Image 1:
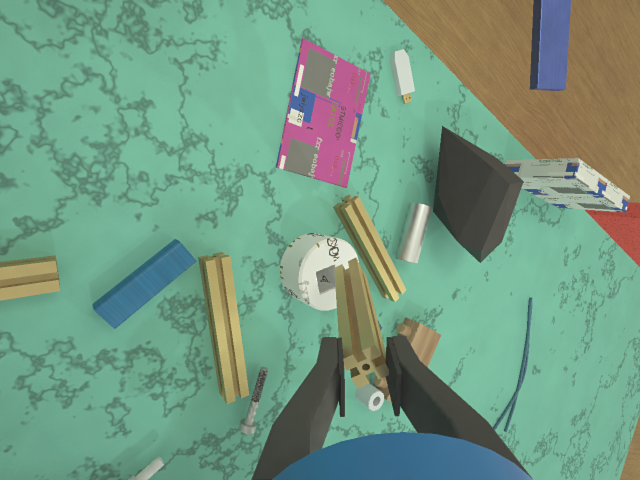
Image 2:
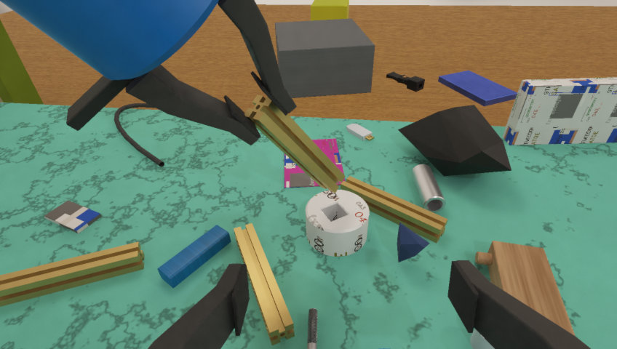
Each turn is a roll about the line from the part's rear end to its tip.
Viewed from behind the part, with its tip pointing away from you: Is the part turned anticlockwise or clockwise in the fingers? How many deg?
27° anticlockwise
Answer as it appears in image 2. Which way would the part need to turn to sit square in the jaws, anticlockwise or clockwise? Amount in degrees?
27° clockwise
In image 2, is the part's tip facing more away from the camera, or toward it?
Away
